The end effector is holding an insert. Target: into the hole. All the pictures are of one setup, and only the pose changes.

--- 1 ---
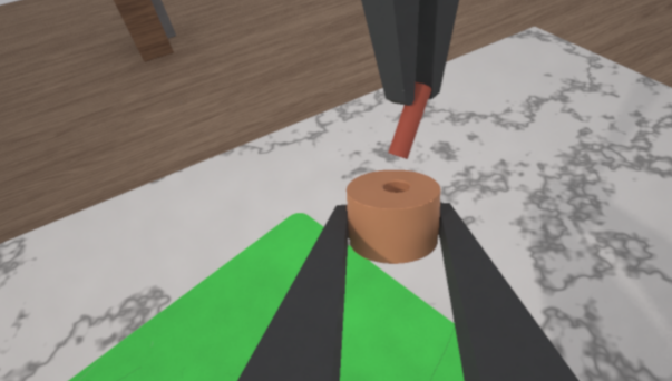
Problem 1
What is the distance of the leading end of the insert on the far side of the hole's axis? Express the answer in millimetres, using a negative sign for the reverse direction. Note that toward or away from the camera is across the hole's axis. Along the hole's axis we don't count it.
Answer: -0.3
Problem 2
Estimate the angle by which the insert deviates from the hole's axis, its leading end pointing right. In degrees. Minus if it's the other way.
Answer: -19
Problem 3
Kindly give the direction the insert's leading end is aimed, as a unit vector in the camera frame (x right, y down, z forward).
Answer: [-0.32, 0.94, 0.09]
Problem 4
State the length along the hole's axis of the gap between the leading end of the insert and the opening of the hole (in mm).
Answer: 10.9 mm

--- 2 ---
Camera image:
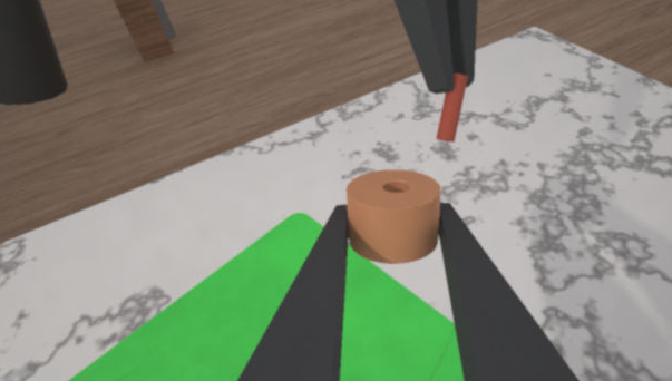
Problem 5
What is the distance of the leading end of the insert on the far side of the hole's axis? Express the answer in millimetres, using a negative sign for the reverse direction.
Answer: +21.2
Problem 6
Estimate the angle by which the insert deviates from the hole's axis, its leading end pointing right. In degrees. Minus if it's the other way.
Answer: -10
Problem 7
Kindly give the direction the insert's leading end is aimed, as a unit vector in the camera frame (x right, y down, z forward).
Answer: [-0.19, 0.98, 0.11]
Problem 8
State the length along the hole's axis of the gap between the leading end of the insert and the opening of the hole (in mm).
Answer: 9.1 mm

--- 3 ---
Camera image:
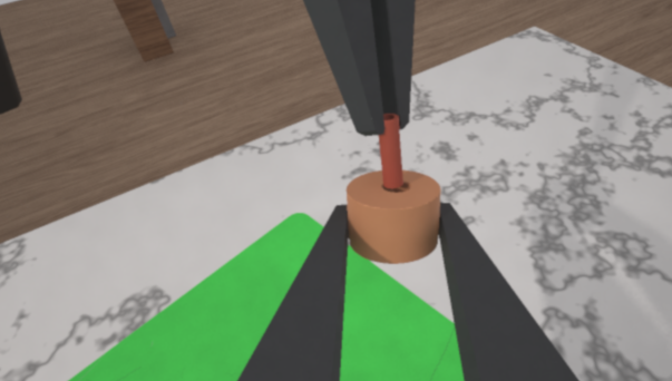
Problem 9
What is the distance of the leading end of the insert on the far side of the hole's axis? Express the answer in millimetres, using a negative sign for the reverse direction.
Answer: +0.9
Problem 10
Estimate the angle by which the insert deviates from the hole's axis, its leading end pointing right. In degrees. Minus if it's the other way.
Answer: +4
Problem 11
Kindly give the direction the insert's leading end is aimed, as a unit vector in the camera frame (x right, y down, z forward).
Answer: [0.10, 0.84, 0.53]
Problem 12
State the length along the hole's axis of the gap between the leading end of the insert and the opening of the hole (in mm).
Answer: 0.6 mm

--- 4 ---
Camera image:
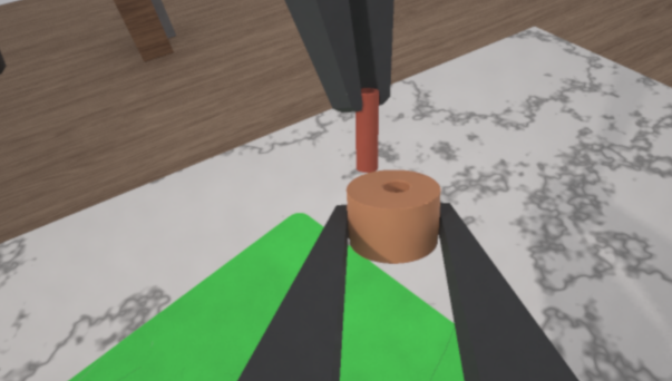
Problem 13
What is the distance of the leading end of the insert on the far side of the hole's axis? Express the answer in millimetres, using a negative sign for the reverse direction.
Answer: -9.6
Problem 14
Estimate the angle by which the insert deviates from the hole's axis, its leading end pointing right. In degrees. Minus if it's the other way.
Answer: -2
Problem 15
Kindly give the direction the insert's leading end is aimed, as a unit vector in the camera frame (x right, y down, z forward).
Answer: [-0.01, 0.88, 0.48]
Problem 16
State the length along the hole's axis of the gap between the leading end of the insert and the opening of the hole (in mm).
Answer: 10.6 mm

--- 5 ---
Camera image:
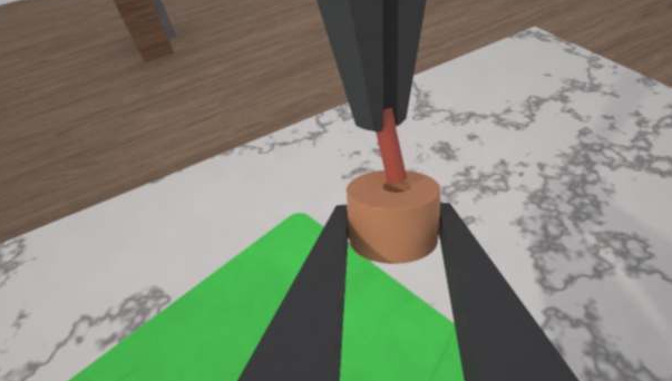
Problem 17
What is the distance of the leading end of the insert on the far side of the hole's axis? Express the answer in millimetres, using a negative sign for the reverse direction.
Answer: +0.1
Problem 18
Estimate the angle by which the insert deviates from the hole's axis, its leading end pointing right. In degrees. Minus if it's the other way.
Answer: +13
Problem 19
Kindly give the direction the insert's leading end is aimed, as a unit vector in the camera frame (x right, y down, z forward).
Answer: [0.23, 0.95, 0.23]
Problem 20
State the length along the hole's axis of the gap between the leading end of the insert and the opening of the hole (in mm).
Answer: 2.1 mm

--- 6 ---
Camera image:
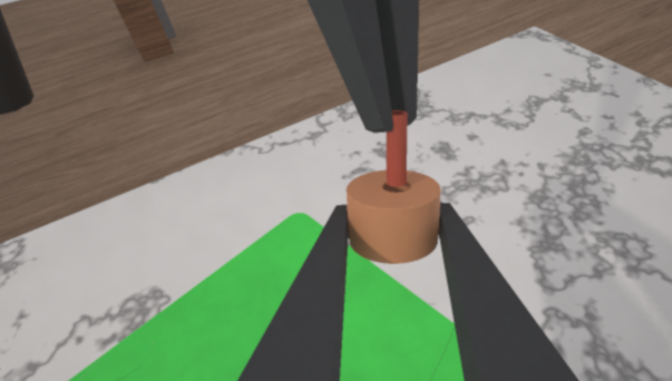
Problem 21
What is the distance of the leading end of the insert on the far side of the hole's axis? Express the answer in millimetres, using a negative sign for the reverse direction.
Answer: 0.0
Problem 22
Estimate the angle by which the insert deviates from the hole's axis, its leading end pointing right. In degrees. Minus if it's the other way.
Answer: 0
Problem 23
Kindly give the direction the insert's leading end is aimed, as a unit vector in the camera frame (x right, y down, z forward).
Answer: [0.03, 0.89, 0.45]
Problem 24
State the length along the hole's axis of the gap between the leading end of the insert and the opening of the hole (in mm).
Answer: 1.3 mm
